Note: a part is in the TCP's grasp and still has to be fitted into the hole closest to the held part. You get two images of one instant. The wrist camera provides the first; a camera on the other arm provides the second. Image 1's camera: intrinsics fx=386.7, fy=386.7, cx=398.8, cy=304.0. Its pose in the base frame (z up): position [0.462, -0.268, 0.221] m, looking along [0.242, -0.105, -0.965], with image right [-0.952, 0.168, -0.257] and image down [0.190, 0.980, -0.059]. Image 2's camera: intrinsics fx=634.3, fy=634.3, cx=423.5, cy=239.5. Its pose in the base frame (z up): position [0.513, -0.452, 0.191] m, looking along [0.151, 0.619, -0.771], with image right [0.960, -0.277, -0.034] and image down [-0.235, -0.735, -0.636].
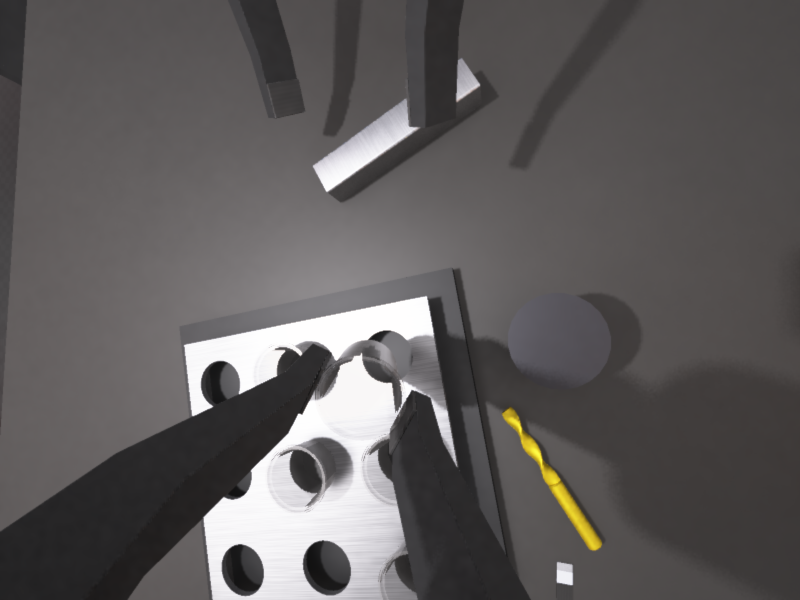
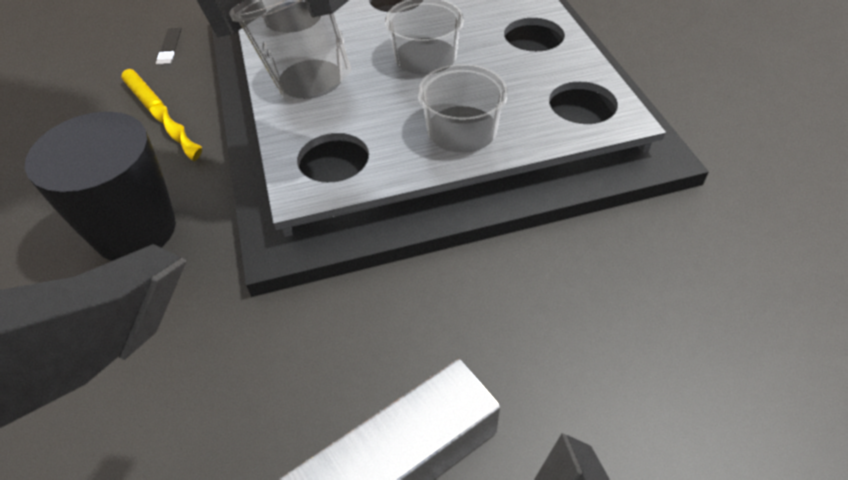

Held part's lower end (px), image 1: [367, 367]
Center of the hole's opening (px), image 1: [386, 356]
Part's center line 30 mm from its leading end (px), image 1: [360, 397]
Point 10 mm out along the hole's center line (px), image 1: [381, 357]
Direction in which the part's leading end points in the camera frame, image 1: [0.00, -0.22, 0.98]
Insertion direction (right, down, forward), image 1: [0.26, 0.06, 0.96]
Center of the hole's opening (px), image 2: [333, 156]
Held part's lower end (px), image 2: [316, 81]
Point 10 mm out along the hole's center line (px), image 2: [329, 137]
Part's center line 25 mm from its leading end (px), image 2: [286, 13]
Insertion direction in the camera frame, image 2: [0.03, 0.64, 0.77]
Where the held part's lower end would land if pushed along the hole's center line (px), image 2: [330, 152]
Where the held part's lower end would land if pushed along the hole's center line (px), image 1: [388, 361]
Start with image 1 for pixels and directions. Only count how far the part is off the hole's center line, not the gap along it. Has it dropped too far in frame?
Yes
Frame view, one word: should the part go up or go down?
up
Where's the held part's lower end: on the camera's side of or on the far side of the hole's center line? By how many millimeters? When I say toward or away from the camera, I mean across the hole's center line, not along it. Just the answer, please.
Camera's side, 0.3 mm
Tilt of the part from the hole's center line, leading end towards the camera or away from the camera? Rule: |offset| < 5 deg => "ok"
Away
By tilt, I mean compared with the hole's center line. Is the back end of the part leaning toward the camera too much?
Yes
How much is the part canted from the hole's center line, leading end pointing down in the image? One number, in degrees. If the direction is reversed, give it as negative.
-19.5
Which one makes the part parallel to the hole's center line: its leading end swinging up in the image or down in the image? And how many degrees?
Down, 19.5 deg
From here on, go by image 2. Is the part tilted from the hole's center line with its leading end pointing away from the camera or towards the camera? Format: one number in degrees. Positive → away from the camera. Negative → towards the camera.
-18.2
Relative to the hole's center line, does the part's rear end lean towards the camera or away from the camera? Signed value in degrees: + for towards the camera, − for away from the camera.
-18.2
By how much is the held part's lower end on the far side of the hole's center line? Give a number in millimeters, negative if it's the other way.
2.7
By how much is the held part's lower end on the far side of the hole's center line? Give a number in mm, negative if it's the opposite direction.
2.7
